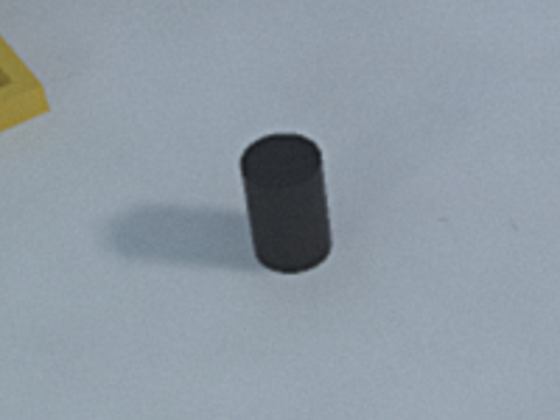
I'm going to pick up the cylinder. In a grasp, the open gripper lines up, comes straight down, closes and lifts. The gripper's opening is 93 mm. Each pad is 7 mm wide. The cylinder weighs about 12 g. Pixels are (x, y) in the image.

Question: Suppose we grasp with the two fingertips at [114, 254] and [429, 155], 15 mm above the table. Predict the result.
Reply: It's held firmly, and lifts cleanly.
